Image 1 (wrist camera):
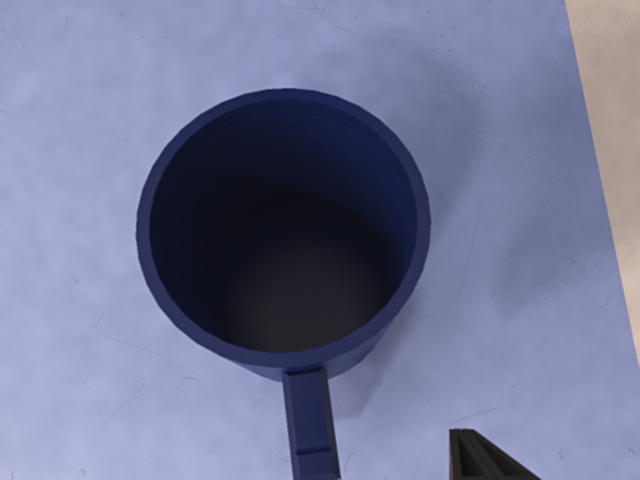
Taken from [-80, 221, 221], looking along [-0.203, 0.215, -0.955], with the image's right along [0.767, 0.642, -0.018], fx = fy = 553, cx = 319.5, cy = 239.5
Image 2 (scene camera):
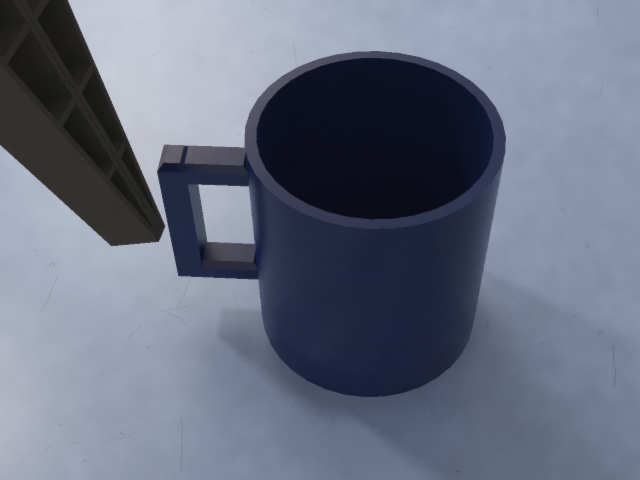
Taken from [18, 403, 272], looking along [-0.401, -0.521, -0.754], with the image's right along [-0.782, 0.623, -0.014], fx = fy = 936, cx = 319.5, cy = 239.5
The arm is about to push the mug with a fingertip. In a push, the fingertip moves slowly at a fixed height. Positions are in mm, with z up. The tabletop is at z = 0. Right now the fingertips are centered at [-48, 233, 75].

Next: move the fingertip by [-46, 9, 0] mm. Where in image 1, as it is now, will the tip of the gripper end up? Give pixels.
[339, 311]

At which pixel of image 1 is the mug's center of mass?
[296, 281]

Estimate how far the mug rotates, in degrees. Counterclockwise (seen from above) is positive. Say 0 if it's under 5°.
0
